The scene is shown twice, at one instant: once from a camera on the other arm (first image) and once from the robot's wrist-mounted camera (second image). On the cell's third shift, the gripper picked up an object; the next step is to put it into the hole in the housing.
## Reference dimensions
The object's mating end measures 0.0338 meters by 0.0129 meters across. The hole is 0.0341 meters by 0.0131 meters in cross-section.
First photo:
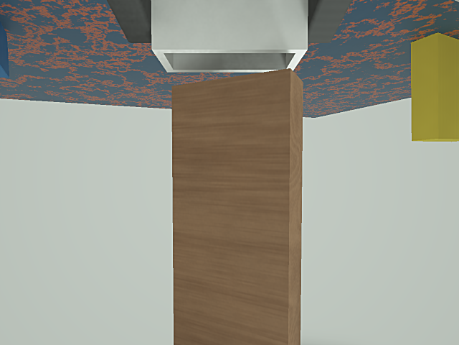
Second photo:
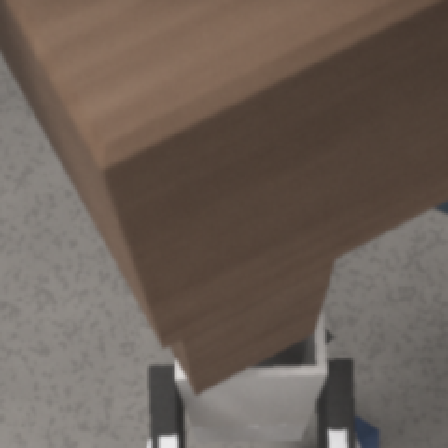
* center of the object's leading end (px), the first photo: (235, 84)
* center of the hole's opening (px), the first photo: (229, 62)
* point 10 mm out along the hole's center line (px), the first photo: (229, 98)
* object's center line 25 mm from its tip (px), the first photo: (235, 175)
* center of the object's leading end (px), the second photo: (243, 342)
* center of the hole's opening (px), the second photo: (249, 343)
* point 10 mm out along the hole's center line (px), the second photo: (250, 330)
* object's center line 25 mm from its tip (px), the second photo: (243, 306)
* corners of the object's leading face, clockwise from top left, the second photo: (171, 352), (289, 290), (315, 332), (195, 396)
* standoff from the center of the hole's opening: 7 mm
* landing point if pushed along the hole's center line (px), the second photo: (243, 350)
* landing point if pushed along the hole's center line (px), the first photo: (235, 59)
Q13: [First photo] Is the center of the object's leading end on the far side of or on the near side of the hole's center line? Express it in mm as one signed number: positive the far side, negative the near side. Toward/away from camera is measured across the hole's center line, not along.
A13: -2
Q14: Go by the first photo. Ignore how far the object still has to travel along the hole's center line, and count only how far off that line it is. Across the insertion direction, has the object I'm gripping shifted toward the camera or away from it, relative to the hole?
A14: It has shifted toward the camera.
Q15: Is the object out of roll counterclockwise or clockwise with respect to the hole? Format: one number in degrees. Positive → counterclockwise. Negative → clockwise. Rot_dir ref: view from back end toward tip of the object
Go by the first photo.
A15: 27
